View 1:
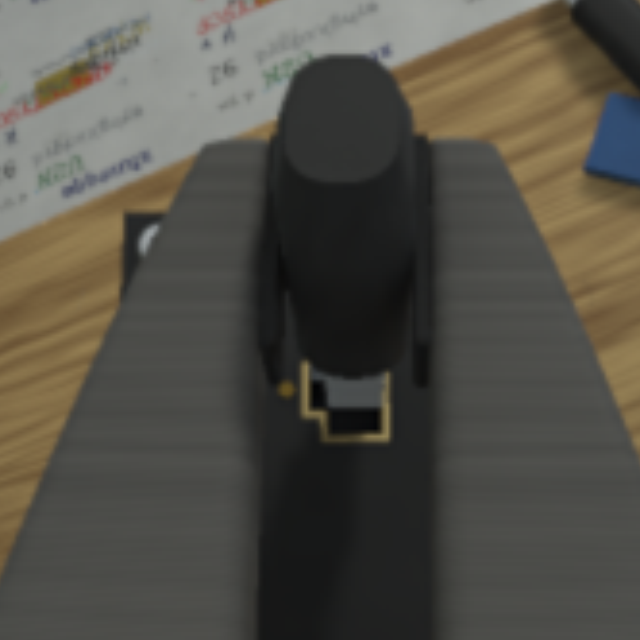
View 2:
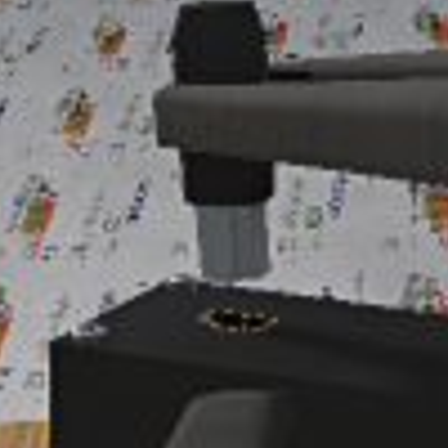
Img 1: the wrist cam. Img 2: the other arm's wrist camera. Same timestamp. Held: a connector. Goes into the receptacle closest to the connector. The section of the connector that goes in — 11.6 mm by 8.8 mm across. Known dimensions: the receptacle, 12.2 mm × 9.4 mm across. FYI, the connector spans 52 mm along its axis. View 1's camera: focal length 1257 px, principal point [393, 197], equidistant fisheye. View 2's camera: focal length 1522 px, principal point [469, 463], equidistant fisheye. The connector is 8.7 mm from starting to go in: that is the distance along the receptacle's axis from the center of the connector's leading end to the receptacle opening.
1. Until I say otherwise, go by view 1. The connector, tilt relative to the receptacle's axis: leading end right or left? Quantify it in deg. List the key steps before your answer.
Leading end at [357, 362]
50 mm back along its center line: [342, 129]
If it were straight, that would be at [394, 176]
The difference has a component of 60.8 px left
At about 11.63 px/mm, that's 60.8 / 11.63 = 5.2 mm
Its tail end leans asin(5.2 / 50) = 6° that way, so its leading end points right
Answer: 6 deg right

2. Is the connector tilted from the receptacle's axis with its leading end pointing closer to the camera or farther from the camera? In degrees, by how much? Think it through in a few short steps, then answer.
If it were straight, the connector would be seen about 19° from end-on
It's seen about 24° from end-on
Its tail end leans 24 - 19 = 5° farther from the camera, so its leading end points closer to the camera
Answer: 5 deg closer

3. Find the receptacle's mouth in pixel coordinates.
[353, 389]

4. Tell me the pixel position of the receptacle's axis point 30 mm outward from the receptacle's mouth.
[371, 305]

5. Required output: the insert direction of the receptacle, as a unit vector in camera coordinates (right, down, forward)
[-0.09, 0.43, 0.90]

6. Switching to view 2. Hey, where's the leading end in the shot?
[236, 275]

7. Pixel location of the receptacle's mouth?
[237, 319]

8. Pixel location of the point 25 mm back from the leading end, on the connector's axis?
[226, 146]

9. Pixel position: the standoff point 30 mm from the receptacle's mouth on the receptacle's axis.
[244, 165]

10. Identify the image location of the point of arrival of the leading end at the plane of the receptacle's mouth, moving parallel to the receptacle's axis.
[234, 319]

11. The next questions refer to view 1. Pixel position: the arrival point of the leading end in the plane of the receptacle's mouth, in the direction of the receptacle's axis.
[352, 384]
